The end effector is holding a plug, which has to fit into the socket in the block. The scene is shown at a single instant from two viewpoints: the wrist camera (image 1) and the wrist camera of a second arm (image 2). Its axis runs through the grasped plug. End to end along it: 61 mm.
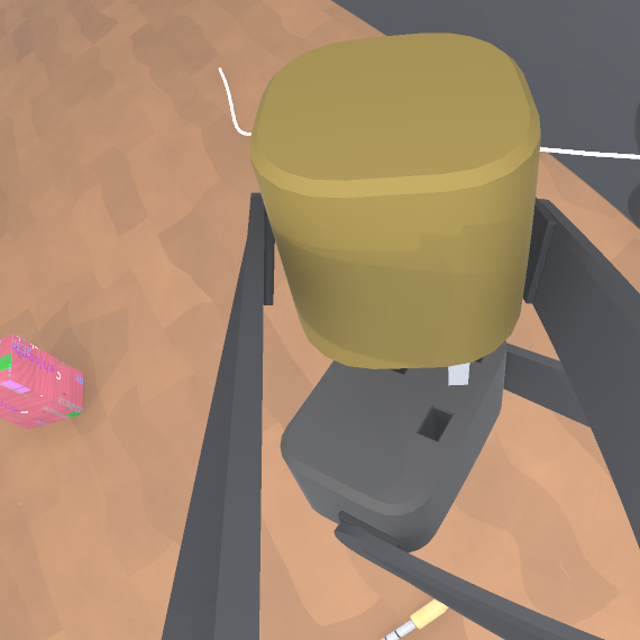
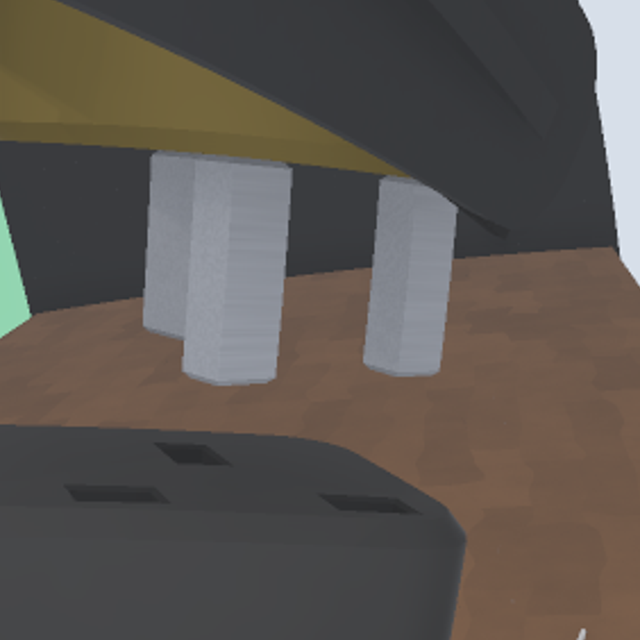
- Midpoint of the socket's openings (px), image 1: [420, 370]
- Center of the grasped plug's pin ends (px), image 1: [412, 332]
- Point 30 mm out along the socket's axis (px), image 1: [408, 285]
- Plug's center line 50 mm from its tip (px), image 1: [397, 151]
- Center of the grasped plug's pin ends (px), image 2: [242, 353]
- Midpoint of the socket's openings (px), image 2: [214, 471]
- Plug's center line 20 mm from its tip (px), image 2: [257, 128]
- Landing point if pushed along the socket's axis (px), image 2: [233, 467]
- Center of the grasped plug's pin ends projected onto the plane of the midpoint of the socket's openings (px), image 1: [416, 358]

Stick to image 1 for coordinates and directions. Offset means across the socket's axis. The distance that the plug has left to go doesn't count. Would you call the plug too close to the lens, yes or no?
No

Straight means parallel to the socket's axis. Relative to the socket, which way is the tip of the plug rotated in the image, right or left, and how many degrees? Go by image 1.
Left, 3 degrees

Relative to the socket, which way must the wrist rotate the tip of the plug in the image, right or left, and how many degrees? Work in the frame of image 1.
Right, 3 degrees

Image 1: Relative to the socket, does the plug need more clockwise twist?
Yes.

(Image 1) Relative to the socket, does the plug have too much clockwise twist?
No.

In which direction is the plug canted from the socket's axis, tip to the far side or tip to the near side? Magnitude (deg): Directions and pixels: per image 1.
Far side, 1 degree
